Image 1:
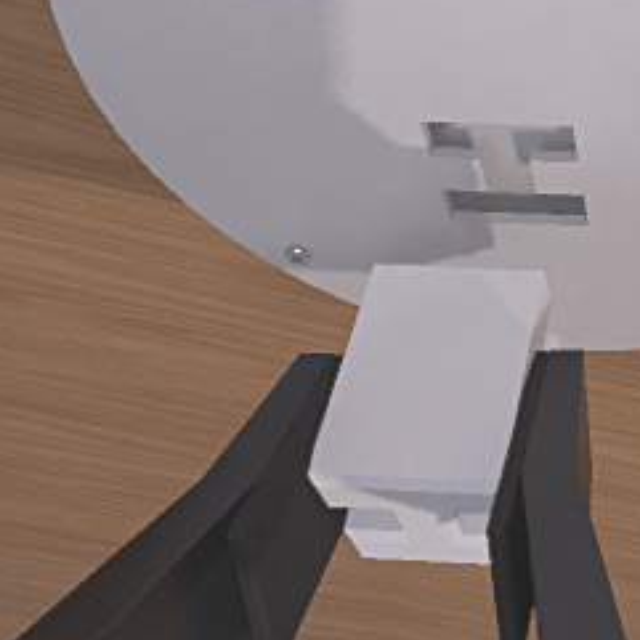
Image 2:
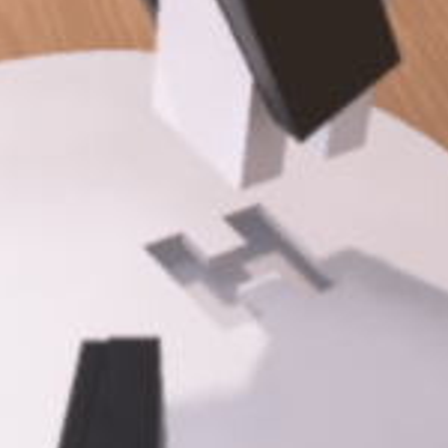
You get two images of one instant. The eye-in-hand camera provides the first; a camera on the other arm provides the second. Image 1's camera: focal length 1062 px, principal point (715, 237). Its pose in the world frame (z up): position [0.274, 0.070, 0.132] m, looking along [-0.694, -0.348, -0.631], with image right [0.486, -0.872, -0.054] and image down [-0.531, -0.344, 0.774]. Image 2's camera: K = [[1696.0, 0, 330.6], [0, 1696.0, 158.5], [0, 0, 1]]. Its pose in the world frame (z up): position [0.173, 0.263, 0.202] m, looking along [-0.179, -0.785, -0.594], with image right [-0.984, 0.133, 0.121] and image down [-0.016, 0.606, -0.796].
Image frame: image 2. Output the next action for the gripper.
It's lined up and straight, so slide it straight in.
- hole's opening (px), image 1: (508, 176)
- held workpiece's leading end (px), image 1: (476, 311)
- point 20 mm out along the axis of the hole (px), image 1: (486, 268)
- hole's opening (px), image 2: (242, 264)
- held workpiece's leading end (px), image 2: (257, 132)
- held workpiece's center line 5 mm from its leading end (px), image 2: (260, 107)
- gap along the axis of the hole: 28 mm
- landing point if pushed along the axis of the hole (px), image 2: (241, 264)
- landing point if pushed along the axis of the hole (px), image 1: (508, 176)
